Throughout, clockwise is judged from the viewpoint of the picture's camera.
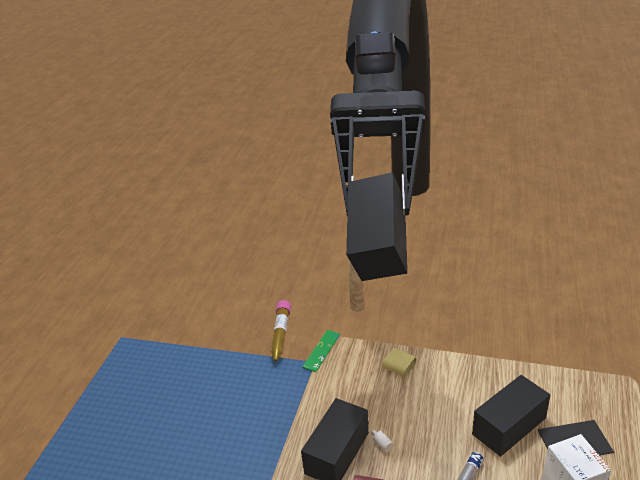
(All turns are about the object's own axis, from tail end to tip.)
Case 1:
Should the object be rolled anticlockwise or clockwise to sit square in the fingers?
clockwise
